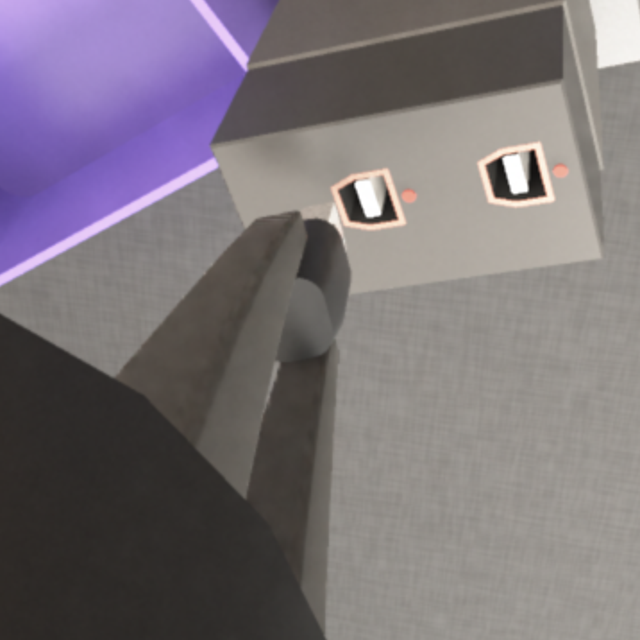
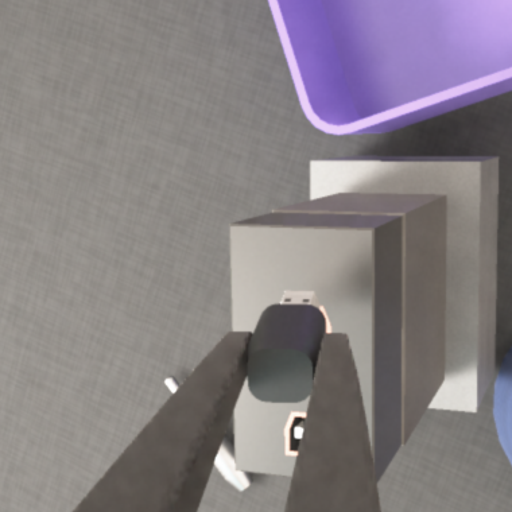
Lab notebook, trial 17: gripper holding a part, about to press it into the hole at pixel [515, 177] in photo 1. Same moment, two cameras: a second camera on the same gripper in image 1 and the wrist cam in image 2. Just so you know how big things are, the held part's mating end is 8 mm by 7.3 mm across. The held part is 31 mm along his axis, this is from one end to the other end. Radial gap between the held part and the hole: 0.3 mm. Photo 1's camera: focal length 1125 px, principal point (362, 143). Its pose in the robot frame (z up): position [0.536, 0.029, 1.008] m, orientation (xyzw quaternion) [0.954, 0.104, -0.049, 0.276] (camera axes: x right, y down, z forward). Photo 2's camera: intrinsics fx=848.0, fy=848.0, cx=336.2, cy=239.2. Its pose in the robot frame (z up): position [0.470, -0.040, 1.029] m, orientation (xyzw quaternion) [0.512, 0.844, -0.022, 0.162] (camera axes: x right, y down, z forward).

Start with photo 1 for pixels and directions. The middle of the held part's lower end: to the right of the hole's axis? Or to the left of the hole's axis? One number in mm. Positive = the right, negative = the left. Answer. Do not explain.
-27.5

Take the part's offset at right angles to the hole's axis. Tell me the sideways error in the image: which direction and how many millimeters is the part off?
Left, 27.5 mm

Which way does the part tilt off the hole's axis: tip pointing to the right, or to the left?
Left

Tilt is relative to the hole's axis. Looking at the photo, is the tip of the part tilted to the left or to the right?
To the left.

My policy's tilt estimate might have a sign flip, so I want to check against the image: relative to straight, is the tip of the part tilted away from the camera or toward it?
The tip is tilted away from the camera.

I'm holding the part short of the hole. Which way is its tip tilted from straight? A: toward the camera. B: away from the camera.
B

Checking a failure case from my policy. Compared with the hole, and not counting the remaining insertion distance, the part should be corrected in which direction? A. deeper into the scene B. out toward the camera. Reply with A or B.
B

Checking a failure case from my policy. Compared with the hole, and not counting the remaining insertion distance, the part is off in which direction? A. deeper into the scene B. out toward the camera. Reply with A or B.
A
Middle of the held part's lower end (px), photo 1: (317, 230)
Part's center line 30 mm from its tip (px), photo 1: (292, 316)
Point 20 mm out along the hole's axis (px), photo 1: (509, 258)
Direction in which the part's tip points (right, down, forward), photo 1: [0.07, -0.28, 0.96]
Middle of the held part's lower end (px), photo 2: (300, 307)
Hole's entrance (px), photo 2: (308, 435)
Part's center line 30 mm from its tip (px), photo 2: (281, 372)
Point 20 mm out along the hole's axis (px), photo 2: (273, 471)
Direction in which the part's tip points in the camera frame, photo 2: [0.07, -0.28, 0.96]
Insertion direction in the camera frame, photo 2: [0.30, -0.13, 0.95]
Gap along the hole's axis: 8.1 mm
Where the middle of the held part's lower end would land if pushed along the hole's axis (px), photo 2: (313, 299)
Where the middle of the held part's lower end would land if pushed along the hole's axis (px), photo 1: (326, 199)

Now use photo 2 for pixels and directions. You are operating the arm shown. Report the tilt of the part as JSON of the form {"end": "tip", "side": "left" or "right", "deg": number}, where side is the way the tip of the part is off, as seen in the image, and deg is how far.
{"end": "tip", "side": "left", "deg": 13}

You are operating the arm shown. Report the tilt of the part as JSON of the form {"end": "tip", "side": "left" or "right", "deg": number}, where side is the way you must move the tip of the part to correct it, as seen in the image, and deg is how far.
{"end": "tip", "side": "right", "deg": 13}

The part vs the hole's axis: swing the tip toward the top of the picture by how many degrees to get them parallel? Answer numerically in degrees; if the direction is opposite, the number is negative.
-9
